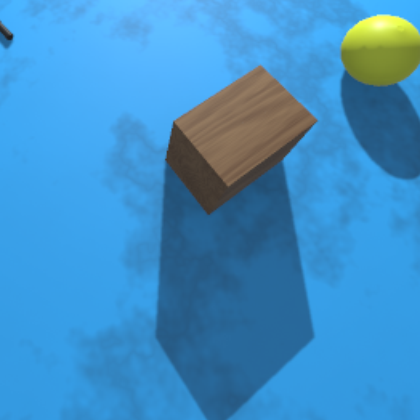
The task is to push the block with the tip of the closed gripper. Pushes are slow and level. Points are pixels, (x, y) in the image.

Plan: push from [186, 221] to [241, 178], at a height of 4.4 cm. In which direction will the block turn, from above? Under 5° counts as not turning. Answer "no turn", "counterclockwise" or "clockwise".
counterclockwise
